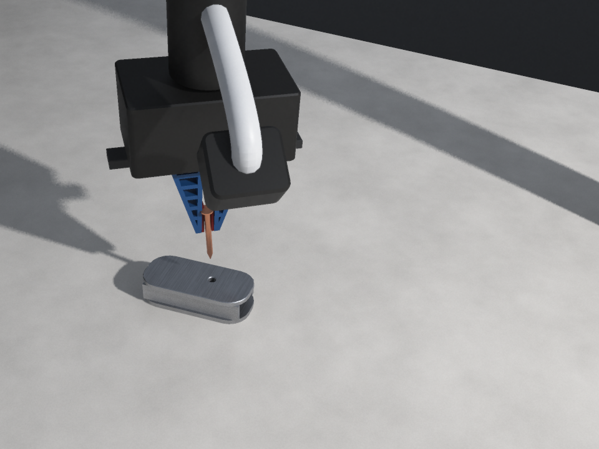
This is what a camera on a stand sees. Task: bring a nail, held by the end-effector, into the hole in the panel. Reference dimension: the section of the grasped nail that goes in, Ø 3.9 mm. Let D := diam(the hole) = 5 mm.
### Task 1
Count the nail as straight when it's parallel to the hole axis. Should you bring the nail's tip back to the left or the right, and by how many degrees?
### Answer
The left, 2°
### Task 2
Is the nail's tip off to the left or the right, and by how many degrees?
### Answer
The right, 2°
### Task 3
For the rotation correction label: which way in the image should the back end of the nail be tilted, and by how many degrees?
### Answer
Right, 2°
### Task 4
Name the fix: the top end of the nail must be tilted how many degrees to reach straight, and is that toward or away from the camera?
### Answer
9 degrees away from the camera
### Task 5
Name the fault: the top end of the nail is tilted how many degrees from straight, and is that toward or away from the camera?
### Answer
9 degrees toward the camera
